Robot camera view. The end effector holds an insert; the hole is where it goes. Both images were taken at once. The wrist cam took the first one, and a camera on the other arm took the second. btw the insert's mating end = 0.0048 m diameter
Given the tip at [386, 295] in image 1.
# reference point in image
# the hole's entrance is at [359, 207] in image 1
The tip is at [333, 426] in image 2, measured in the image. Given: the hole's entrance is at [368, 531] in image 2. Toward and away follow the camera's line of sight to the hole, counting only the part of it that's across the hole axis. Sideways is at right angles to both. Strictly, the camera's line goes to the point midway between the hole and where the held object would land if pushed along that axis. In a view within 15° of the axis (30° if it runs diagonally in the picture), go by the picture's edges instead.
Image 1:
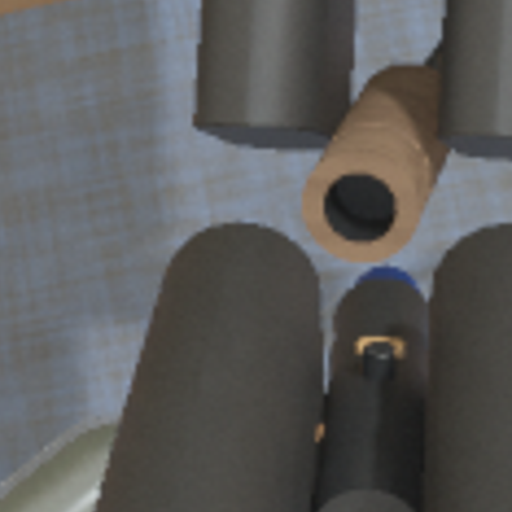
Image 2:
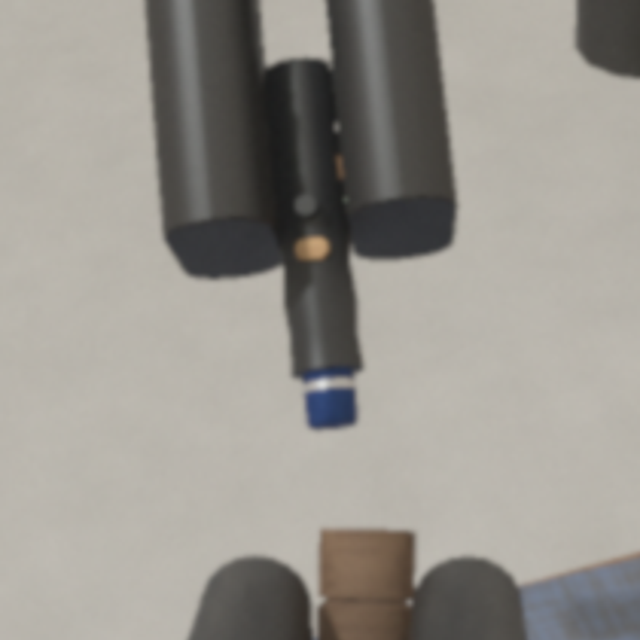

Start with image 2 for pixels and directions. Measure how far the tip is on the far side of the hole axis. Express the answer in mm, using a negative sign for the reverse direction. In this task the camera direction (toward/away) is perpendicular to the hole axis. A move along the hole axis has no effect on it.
3
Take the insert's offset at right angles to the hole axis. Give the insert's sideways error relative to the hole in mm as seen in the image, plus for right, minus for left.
-3 mm
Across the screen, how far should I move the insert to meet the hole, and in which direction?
3 mm to the right
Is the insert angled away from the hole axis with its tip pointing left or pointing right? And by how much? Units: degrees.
right, 8 degrees
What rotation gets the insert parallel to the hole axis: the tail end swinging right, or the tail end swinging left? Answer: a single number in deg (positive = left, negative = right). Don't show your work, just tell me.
-8
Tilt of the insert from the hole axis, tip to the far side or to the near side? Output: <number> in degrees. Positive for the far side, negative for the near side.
-1
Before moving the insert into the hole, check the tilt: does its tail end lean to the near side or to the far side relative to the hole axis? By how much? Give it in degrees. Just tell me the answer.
far side, 1 degree
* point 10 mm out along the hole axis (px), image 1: [334, 256]
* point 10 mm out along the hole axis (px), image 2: [371, 421]
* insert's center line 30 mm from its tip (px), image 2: [302, 118]
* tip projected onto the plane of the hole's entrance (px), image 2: [330, 531]
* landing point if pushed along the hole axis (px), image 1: [408, 245]
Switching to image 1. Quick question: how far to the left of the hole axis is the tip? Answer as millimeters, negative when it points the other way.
-4
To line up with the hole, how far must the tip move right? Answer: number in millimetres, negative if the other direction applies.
-4
